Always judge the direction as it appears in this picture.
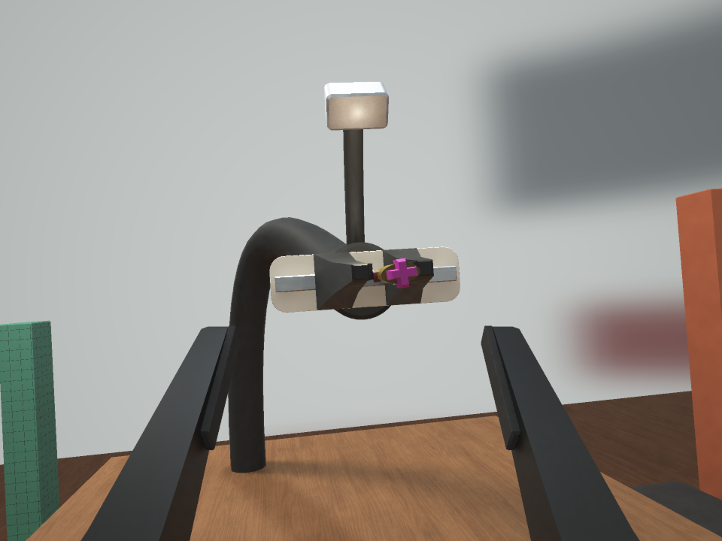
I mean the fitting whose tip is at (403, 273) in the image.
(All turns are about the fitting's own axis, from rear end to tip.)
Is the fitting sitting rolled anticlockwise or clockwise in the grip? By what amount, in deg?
anticlockwise, 5 deg
